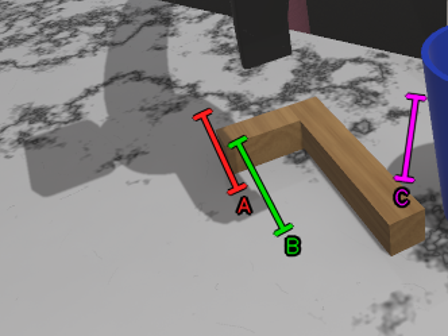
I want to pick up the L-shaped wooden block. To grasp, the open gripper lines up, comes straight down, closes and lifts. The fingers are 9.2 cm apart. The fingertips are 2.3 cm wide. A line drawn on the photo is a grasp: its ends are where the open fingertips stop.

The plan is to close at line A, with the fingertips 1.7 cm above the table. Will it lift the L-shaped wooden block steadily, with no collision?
Yes
